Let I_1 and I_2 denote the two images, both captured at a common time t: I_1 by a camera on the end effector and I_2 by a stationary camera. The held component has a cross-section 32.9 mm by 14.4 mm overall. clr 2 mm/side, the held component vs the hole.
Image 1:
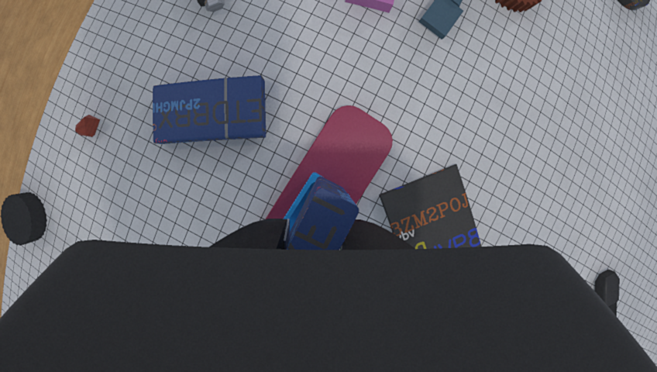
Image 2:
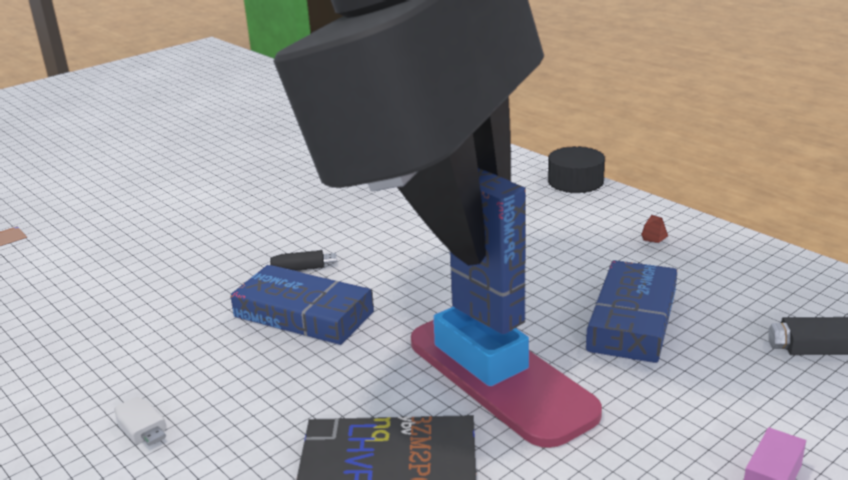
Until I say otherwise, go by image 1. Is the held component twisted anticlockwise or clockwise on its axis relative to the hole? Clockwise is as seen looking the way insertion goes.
anticlockwise

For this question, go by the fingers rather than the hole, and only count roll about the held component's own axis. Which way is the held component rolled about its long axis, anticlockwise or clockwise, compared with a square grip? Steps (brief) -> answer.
Across its tip, its midline runs from (302, 205) to (329, 219)
Square in the fingers, that would run from (301, 212) to (331, 212)
So it's rolled about 26° clockwise
=> clockwise

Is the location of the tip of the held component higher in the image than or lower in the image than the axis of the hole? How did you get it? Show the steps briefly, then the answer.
Tip at (316, 212), hole at (310, 219)
Gap along the axis ≈ 9.4 mm
Pushed straight in, it lands at (316, 209)
Its miss has a component of 9.5 px toward the top of the picture
Scale that way ≈ 1.97 px/mm
Offset = 9.5 / 1.97 = 4.8 mm
=> higher
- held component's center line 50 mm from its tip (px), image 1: (315, 236)
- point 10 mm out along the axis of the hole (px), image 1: (309, 222)
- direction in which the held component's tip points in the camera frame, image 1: [-0.03, -0.08, 1.00]
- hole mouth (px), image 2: (480, 325)
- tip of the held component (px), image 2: (488, 313)
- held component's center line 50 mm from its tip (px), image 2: (486, 209)
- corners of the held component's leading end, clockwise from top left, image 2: (450, 305), (473, 292), (527, 321), (503, 335)
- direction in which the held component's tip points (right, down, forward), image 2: [0.05, 0.88, 0.48]
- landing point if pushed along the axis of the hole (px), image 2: (488, 331)

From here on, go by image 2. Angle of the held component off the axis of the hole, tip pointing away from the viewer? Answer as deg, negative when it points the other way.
0
